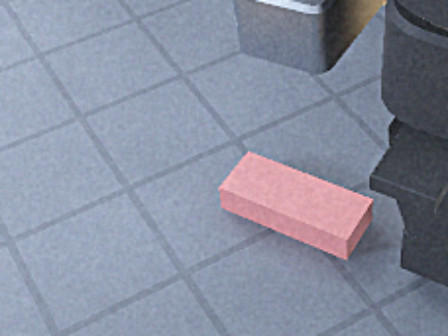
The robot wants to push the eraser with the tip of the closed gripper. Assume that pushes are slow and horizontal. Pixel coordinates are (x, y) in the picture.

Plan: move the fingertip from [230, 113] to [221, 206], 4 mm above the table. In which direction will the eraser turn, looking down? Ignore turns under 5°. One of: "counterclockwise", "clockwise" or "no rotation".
counterclockwise
